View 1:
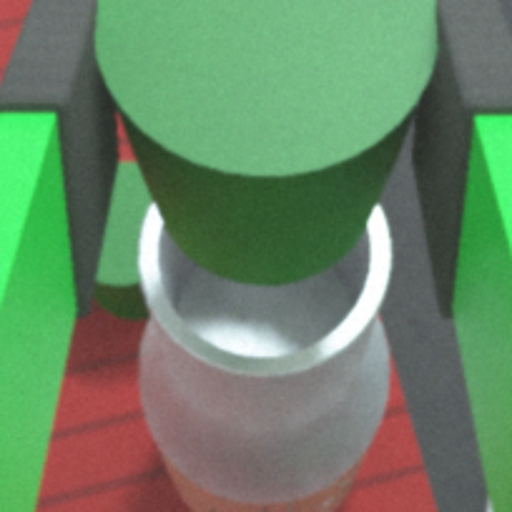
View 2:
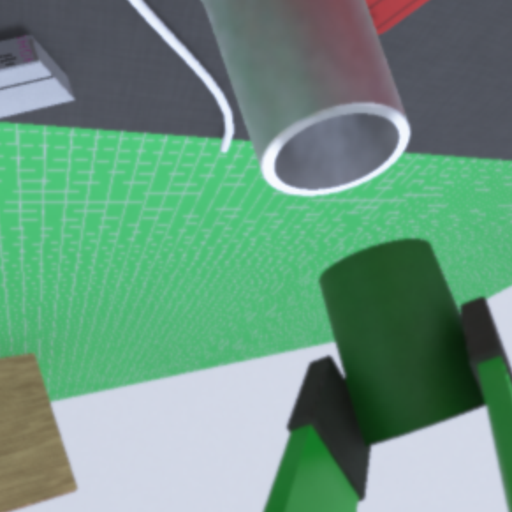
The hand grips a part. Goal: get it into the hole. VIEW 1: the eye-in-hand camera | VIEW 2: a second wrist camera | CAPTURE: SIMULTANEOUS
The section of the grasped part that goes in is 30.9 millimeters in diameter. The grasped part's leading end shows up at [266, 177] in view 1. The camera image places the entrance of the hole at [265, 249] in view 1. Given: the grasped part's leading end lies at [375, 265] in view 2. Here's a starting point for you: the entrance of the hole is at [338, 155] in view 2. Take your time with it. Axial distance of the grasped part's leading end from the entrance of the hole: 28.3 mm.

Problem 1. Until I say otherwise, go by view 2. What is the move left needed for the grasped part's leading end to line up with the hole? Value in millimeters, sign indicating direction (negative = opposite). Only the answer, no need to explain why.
-0.2

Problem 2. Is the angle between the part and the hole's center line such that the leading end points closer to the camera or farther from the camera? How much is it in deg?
0°
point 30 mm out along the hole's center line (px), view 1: [265, 170]
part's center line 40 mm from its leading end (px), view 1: [267, 16]
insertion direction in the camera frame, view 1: [-0.03, 0.44, 0.90]
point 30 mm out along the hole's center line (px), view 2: [378, 271]
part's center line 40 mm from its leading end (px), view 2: [430, 423]
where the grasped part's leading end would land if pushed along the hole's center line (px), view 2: [337, 155]
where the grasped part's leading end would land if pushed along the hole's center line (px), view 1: [265, 250]
